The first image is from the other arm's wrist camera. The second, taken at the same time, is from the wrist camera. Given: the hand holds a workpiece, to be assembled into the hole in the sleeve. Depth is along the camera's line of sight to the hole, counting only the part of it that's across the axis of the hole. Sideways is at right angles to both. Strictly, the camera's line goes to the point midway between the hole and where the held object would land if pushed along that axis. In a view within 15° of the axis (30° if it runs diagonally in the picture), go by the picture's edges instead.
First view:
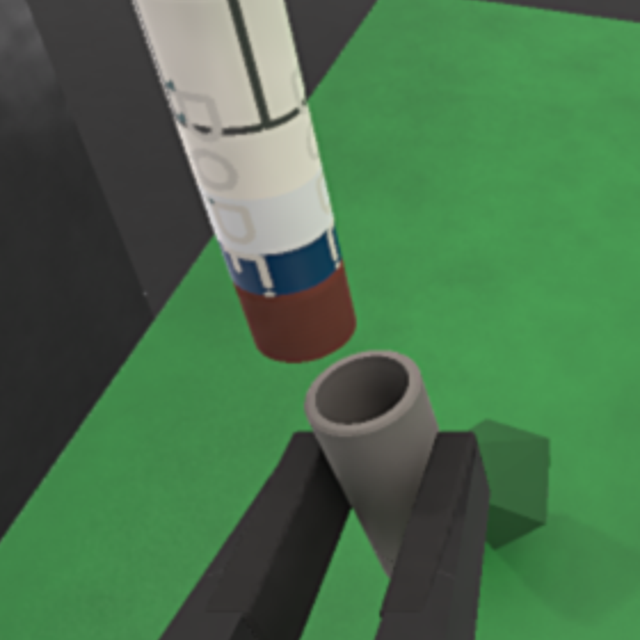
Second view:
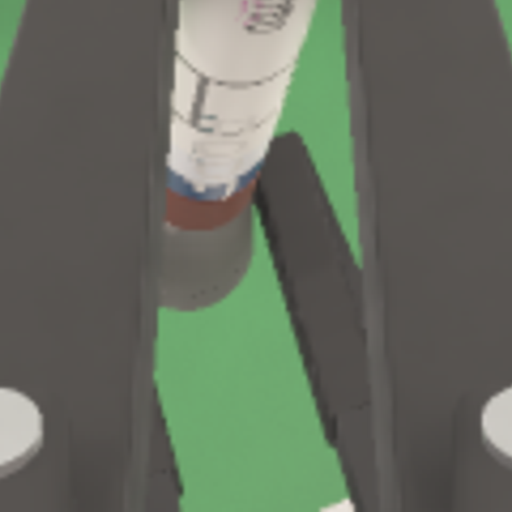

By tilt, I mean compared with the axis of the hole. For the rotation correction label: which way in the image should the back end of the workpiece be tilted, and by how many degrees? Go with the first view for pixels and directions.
Left, 6°

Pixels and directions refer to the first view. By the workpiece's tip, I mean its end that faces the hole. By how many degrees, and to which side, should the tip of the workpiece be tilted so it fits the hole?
6° to the right

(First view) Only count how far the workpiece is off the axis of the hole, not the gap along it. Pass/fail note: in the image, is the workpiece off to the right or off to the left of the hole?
Off to the left

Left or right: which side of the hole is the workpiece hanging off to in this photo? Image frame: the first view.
left

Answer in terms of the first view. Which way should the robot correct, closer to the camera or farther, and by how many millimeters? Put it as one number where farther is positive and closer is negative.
+5.1 mm
